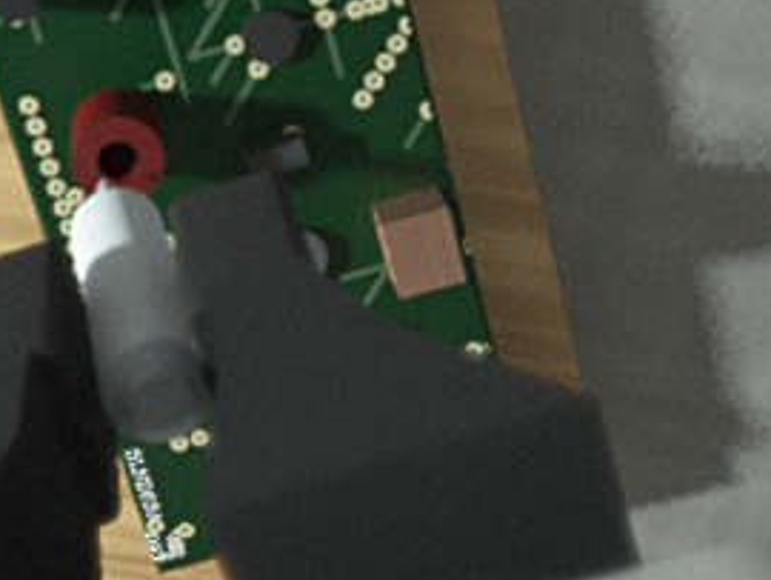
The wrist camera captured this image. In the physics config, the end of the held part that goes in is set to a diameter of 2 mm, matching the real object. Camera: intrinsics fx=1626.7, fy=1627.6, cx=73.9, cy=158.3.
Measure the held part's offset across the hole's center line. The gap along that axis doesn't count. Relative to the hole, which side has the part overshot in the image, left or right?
Left

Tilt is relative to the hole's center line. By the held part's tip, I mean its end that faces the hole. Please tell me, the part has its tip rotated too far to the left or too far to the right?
Too far to the left.

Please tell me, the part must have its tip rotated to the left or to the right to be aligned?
To the right.

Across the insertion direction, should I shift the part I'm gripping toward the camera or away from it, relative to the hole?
I should shift it toward the camera.

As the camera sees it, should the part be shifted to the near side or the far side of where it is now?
the near side

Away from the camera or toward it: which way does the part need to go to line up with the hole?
toward
